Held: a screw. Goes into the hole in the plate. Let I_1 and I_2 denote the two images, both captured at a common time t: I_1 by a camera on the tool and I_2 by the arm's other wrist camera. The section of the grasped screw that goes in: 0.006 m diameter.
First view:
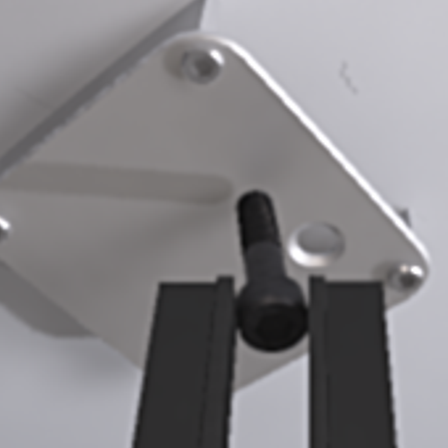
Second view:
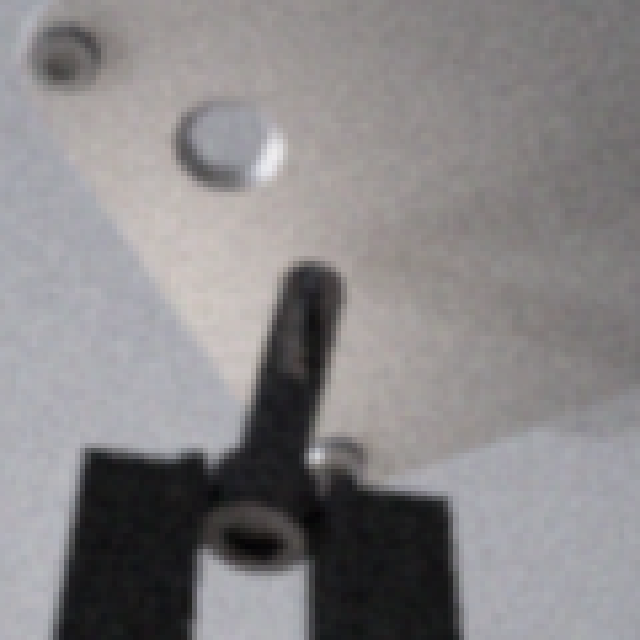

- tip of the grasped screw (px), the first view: [254, 205]
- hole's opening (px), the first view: [316, 244]
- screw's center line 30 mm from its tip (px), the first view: [274, 325]
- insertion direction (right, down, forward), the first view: [0.00, -0.69, 0.72]
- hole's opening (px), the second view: [228, 145]
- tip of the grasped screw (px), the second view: [313, 285]
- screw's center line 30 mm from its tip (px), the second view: [254, 533]
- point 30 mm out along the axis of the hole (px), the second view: [208, 351]
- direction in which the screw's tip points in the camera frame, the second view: [0.15, -0.74, 0.65]
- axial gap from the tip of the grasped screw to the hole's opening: 3.8 mm
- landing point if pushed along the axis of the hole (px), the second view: [314, 262]
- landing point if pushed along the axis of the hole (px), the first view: [255, 191]

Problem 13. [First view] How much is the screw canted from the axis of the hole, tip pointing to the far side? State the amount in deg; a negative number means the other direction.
7

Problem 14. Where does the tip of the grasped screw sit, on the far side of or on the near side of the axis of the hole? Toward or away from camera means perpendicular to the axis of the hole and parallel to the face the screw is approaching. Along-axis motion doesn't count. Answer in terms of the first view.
near side

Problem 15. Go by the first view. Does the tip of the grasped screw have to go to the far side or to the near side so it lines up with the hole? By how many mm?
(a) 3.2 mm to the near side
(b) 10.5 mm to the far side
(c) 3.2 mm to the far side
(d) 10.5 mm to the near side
b

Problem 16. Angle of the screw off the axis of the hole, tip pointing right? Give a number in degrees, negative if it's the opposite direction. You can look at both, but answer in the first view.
-7

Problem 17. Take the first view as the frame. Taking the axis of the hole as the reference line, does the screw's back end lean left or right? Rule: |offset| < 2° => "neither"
right
